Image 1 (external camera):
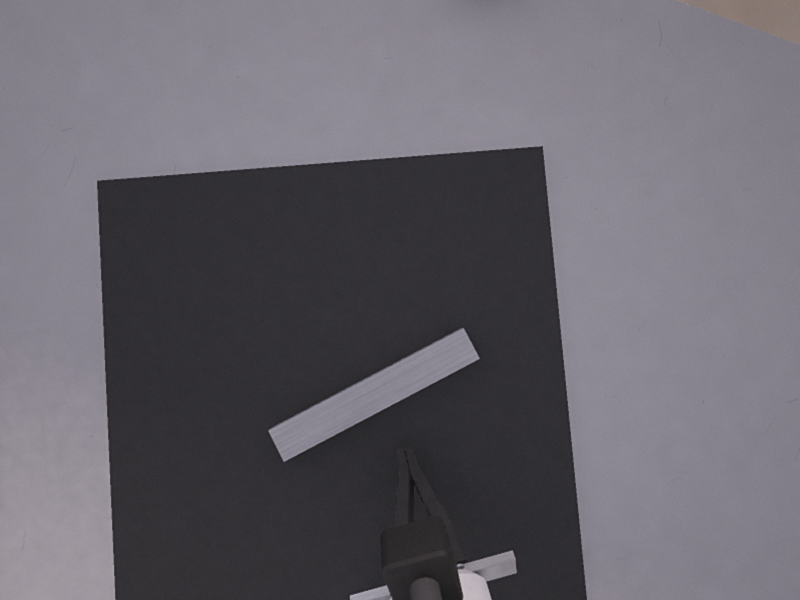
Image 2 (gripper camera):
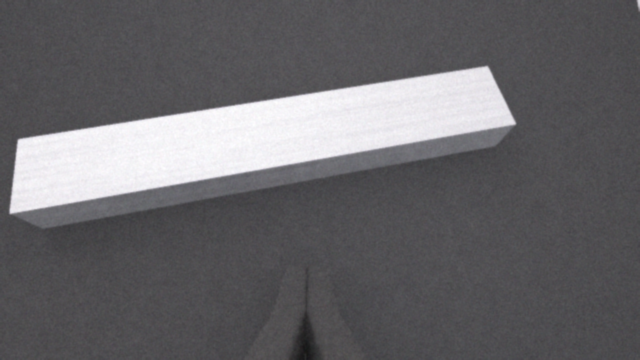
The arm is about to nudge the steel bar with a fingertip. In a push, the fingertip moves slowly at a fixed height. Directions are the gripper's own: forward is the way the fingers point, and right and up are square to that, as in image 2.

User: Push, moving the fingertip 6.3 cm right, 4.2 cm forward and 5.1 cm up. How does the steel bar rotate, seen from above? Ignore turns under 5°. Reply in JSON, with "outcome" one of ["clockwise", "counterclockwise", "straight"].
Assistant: {"outcome": "counterclockwise"}

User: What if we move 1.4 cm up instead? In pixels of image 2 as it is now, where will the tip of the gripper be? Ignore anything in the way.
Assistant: (307, 250)

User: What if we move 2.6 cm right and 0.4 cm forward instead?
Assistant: (392, 286)
